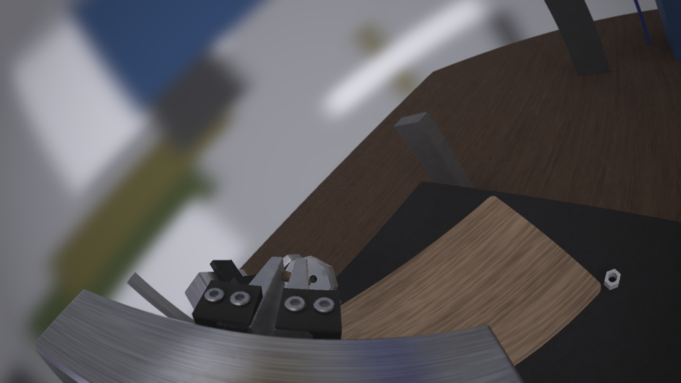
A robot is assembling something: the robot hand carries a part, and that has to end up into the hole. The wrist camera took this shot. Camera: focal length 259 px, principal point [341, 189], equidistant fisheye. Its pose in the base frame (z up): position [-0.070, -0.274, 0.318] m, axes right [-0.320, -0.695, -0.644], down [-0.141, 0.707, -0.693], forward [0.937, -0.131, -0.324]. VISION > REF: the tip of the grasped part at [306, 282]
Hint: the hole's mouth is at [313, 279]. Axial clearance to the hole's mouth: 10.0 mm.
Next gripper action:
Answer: Swing the part's back end 5 degrees toward the bottom of the picture and 4 degrees away from the viewer, pivoting on its tip. Shift the part 2.2 mm toward the top of the picture and 1.1 mm toward the viewer. Then push it straight in.
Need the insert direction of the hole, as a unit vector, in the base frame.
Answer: [0.77, 0.00, -0.63]
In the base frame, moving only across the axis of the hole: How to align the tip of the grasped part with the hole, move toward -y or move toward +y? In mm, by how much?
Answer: -y, 2.3 mm
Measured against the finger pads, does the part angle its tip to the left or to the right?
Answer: right
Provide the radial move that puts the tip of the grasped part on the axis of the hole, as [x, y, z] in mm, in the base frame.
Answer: [0.6, -2.3, 0.7]
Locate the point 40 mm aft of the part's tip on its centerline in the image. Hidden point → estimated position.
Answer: [287, 276]
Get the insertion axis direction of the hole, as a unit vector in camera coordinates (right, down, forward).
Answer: [0.16, 0.33, 0.93]
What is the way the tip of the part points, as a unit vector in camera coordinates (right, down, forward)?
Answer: [0.10, 0.41, 0.91]
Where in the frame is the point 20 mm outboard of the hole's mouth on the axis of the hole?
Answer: [303, 279]
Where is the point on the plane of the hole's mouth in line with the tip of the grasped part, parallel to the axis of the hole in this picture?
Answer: [311, 282]
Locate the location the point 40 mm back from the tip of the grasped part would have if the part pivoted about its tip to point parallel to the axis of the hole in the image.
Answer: [281, 283]
